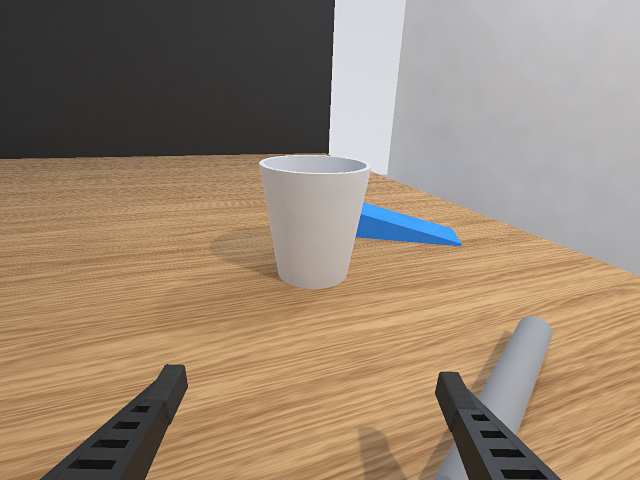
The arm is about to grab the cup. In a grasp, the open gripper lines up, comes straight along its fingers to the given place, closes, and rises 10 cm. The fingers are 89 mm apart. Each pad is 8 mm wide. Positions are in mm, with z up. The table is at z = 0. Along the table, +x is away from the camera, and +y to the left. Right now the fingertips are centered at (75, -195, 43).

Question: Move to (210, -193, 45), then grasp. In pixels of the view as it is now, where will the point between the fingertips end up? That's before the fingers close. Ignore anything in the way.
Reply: (314, 235)

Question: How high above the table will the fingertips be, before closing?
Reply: 45 mm

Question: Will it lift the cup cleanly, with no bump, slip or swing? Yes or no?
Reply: No

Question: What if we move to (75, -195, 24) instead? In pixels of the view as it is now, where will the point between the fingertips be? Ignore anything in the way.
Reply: (311, 418)
